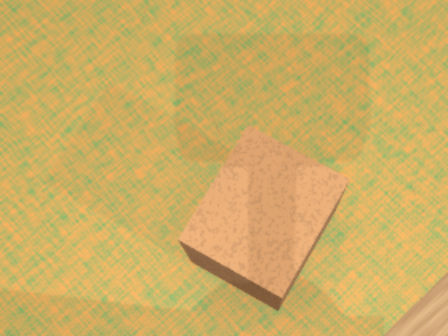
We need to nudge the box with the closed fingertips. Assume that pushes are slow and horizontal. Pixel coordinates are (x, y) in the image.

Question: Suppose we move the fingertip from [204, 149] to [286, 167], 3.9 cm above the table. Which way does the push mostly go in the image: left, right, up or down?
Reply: right

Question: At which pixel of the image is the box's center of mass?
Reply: [264, 224]

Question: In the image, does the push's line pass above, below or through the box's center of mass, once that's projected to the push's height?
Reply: Above it

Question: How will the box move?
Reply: It slides, and turns clockwise by about 40° (seen from above).
